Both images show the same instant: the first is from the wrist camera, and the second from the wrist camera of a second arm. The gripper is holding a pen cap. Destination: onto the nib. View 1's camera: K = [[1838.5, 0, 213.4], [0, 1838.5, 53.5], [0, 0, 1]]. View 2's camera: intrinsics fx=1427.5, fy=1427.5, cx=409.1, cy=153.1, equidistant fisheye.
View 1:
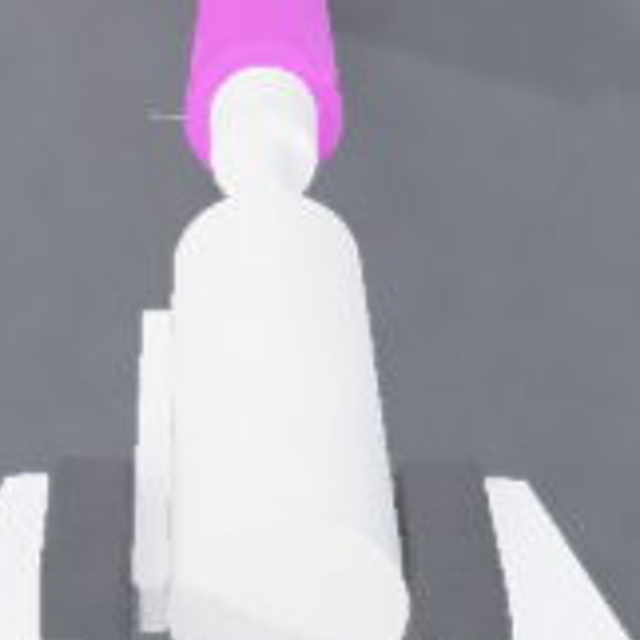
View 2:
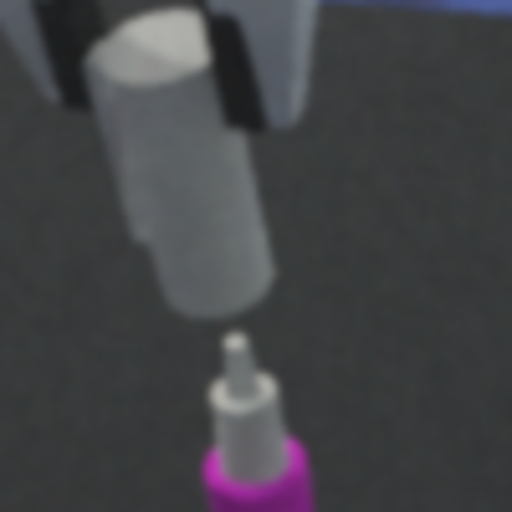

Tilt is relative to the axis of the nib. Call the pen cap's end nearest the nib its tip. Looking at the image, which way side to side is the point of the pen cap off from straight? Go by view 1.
Left
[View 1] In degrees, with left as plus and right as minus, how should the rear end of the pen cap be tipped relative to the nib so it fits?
+2°
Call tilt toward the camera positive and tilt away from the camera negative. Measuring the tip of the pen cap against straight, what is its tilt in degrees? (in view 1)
+12°
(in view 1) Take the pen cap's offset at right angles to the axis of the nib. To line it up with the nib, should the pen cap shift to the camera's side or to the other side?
the camera's side
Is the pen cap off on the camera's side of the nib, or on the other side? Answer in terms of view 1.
the other side
